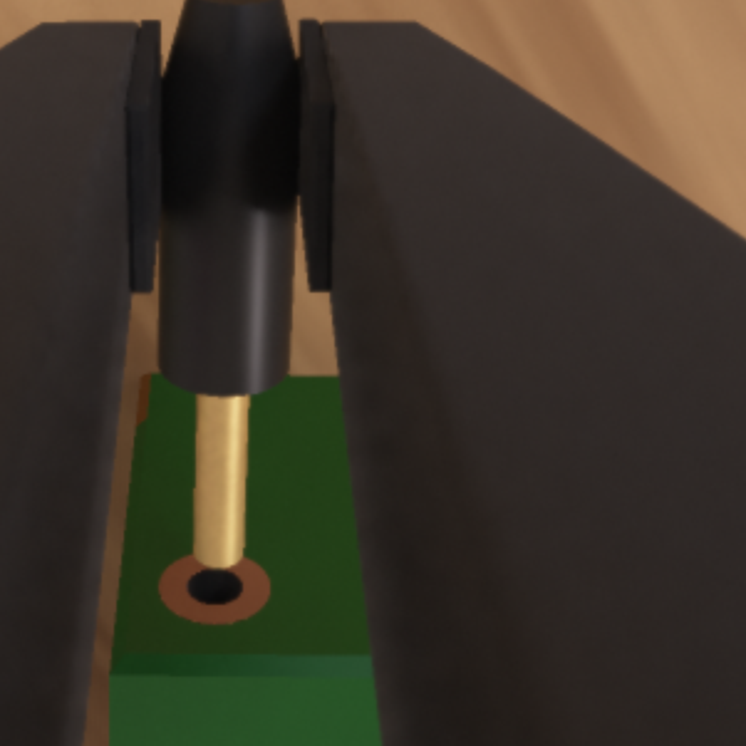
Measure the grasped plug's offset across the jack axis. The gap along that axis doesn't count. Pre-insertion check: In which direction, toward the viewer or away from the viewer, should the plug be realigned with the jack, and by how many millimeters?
Away from the viewer, 3.3 mm
